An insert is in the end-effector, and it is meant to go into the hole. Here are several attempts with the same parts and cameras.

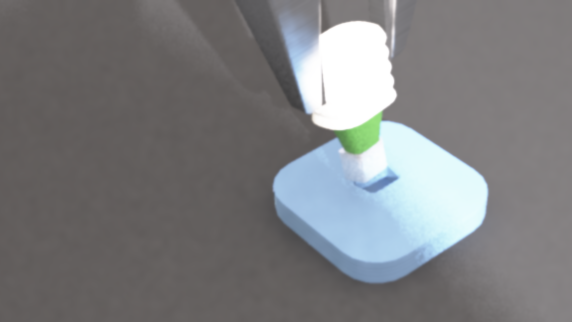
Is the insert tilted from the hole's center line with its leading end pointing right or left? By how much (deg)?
right, 9°
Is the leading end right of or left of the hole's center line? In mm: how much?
left, 3 mm
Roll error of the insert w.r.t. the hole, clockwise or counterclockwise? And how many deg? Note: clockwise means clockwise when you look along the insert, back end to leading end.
counterclockwise, 7°
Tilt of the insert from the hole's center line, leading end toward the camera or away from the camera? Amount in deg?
toward, 7°
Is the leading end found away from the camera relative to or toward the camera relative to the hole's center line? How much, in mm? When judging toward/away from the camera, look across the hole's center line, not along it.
toward, 4 mm
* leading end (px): (367, 171)
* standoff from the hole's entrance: 6 mm

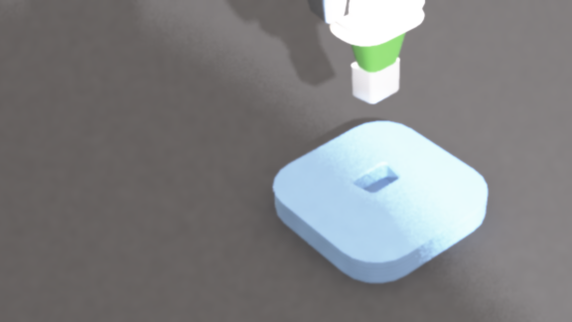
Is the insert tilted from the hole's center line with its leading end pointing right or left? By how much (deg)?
0°
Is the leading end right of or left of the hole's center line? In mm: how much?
0 mm
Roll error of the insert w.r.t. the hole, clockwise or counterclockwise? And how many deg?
0°
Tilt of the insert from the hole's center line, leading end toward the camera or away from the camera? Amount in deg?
0°
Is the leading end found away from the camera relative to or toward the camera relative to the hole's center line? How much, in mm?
0 mm
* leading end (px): (377, 91)
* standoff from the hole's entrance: 29 mm

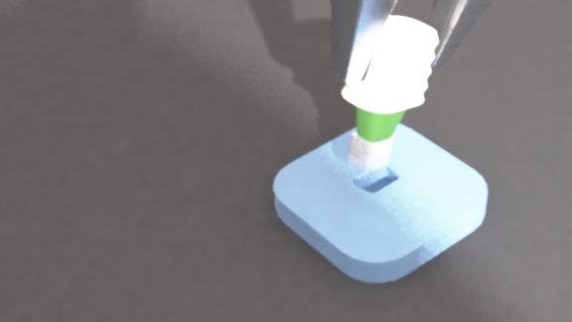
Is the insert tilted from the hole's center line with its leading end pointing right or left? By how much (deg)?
left, 12°
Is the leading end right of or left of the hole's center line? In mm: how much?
left, 2 mm
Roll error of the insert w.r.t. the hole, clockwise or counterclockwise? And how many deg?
counterclockwise, 4°
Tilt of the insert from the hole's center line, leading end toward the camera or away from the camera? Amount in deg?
toward, 11°
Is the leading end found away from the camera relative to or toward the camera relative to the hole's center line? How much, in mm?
toward, 1 mm
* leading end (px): (368, 163)
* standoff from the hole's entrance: 6 mm

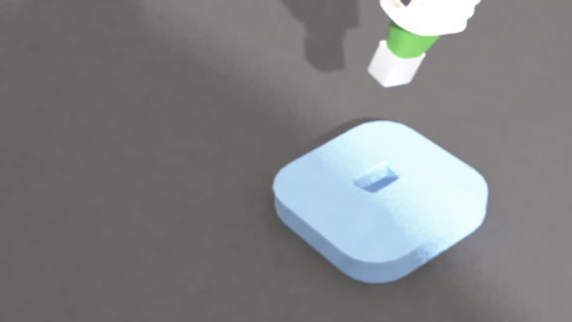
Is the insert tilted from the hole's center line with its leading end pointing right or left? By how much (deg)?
left, 23°
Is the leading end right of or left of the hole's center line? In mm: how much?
right, 3 mm
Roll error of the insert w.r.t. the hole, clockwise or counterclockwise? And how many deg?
clockwise, 5°
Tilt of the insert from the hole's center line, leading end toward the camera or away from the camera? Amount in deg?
away, 2°
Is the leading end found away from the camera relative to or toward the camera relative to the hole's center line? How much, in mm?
away, 3 mm
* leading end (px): (390, 75)
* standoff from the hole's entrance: 31 mm

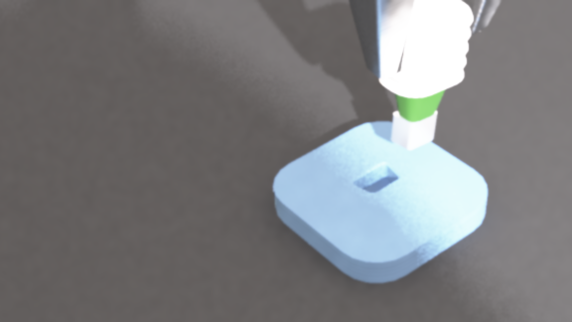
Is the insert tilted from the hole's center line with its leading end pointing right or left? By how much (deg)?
left, 4°
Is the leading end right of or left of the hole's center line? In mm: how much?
right, 10 mm
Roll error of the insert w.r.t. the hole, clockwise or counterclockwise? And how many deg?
clockwise, 1°
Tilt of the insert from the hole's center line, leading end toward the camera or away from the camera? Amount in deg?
toward, 3°
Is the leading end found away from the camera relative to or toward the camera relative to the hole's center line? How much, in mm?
away, 7 mm
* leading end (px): (413, 139)
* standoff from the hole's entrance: 8 mm

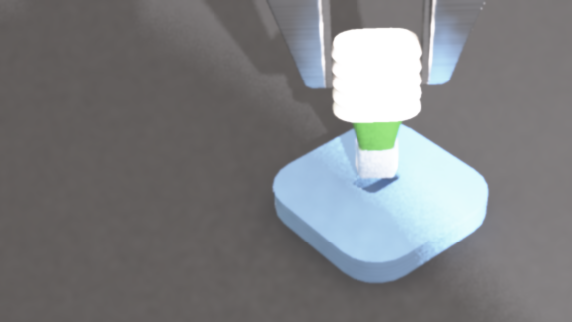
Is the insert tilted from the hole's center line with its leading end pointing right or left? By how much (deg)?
0°
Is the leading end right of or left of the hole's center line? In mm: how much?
0 mm
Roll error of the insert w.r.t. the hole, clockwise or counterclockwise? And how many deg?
clockwise, 40°
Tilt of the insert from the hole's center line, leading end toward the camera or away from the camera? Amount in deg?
toward, 8°
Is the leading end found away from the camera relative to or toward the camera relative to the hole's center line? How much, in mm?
0 mm
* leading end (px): (376, 171)
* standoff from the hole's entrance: 2 mm

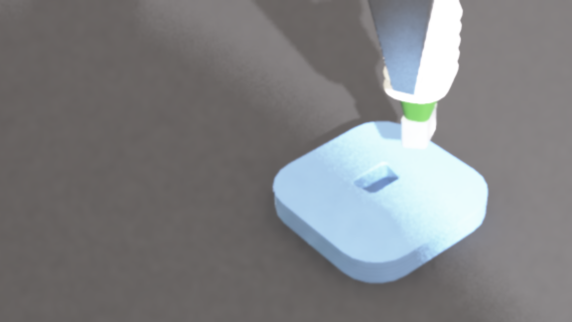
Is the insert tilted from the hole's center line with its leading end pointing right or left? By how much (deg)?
0°
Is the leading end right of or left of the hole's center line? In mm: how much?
right, 11 mm
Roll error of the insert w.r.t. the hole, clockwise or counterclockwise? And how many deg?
counterclockwise, 30°
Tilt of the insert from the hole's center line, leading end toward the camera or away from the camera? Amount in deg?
away, 2°
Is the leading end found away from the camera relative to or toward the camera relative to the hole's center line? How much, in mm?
away, 6 mm
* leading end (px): (418, 136)
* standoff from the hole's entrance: 10 mm

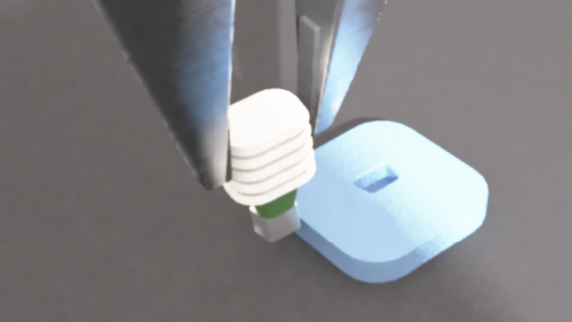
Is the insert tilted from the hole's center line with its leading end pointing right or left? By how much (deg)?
right, 2°
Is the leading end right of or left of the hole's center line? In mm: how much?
left, 27 mm
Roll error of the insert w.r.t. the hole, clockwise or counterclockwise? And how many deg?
clockwise, 7°
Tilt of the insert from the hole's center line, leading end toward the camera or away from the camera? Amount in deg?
away, 5°
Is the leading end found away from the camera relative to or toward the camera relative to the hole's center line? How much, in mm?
toward, 19 mm
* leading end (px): (279, 227)
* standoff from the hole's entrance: 1 mm
